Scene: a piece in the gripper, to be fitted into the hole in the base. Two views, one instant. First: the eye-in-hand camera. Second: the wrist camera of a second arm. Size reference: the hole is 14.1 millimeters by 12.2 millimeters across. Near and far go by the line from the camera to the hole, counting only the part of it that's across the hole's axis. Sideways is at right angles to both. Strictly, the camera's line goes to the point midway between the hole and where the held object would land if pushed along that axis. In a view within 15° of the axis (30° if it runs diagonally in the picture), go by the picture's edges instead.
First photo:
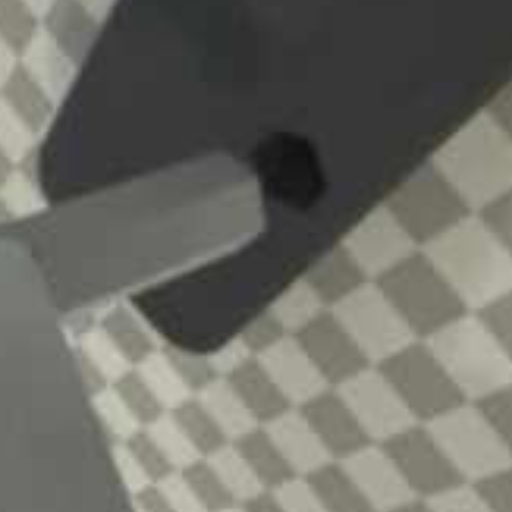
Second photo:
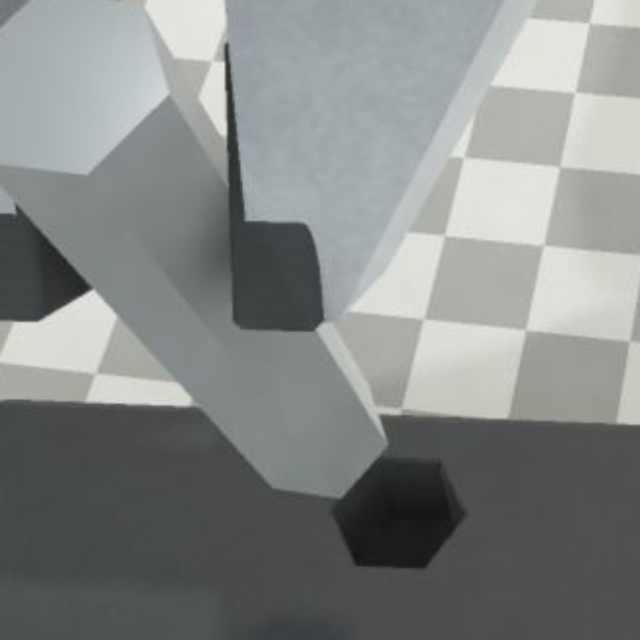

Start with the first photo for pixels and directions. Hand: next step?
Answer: Swing the piece's rear end 11° down in the image, pivoting on its tip. Roll it 7° counterclockwise, as seen from its rear end. Shift the piece 1.3 mm down in the image and 4.8 mm away from the camera. Then guide it straight in.

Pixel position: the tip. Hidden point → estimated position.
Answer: (229, 199)

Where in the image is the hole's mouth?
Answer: (287, 169)

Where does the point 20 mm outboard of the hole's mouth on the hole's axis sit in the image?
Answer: (201, 233)

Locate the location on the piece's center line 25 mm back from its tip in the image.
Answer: (71, 260)

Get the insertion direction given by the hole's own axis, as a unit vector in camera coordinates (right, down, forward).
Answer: [0.62, -0.41, 0.67]

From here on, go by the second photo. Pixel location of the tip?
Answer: (320, 435)

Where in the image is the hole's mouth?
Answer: (397, 512)

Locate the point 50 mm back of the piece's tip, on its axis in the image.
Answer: (152, 205)

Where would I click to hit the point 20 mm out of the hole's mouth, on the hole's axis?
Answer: (367, 415)

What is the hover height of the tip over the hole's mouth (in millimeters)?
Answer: 16.8 mm

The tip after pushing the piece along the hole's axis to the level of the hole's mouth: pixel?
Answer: (349, 514)

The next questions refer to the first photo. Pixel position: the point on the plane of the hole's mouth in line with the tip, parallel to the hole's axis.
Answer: (301, 148)
